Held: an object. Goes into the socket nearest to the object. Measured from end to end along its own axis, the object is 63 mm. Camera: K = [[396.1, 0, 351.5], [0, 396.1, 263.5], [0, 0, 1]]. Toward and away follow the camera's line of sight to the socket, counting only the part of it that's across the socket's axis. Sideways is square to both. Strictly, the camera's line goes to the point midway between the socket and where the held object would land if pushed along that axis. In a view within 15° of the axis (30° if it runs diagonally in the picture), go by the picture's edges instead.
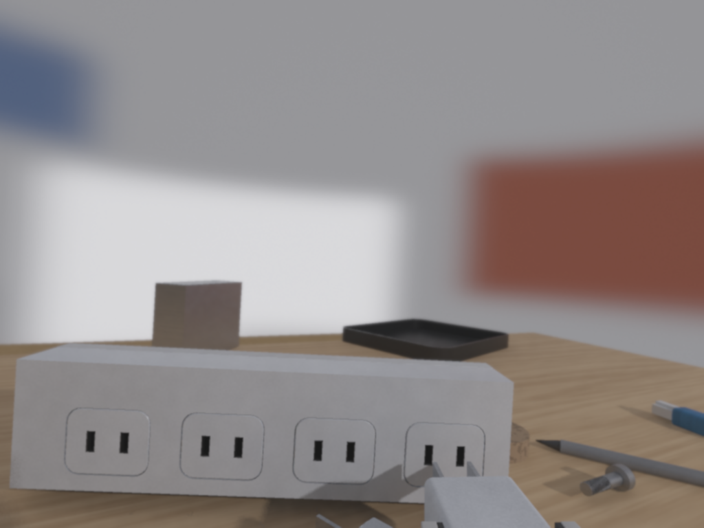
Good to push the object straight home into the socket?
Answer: Not yet. Twist the object 3° clockwise, as seen from its tail end. Then guide it straight in.
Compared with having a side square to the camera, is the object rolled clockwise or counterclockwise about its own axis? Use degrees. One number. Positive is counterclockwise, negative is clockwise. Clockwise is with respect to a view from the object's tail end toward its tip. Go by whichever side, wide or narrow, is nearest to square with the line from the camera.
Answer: -29
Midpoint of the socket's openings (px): x=444, y=455
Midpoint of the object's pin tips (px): x=451, y=469
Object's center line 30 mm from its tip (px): x=480, y=522
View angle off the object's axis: 31°
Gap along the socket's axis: 9.9 mm
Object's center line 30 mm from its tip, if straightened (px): x=480, y=522
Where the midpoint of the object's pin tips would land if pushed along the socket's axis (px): x=444, y=456
